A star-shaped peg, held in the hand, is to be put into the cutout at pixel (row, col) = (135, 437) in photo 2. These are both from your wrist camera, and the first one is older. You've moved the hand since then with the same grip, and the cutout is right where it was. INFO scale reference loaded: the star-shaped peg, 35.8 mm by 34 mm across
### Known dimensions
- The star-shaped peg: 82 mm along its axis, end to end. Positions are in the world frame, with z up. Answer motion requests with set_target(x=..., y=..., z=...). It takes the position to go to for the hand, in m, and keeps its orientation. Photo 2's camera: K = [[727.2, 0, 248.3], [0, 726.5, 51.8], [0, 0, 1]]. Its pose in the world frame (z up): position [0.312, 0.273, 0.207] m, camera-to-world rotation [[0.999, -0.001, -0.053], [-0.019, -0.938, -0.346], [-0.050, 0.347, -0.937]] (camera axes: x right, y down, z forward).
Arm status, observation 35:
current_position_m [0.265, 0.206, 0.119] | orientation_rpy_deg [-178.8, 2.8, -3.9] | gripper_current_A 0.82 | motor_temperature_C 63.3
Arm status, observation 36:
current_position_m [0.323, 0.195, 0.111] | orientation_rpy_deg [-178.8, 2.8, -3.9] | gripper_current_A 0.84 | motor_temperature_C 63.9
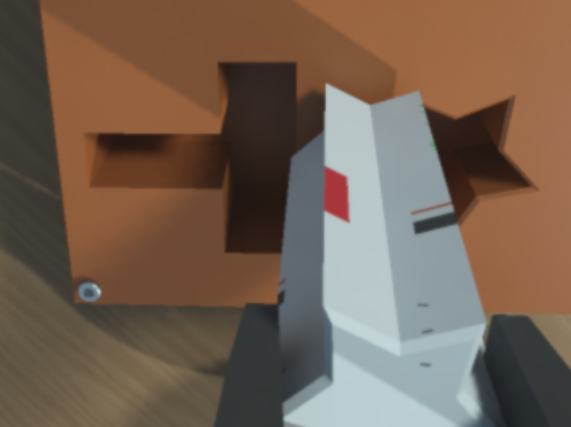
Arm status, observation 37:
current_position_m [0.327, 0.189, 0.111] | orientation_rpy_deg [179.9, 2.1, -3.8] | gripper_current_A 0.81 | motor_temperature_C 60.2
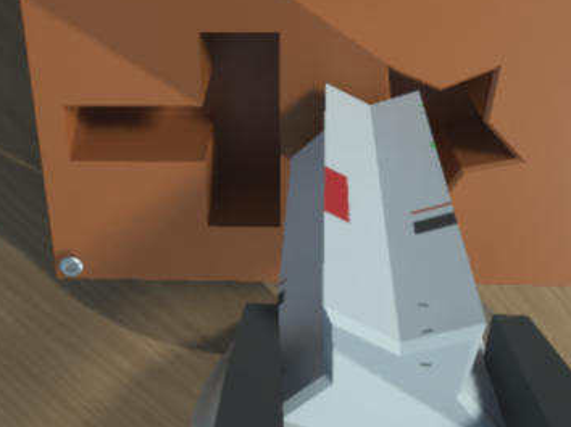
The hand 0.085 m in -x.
set_target(x=0.242, y=0.189, z=0.111)

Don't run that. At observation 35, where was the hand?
[0.265, 0.206, 0.119]
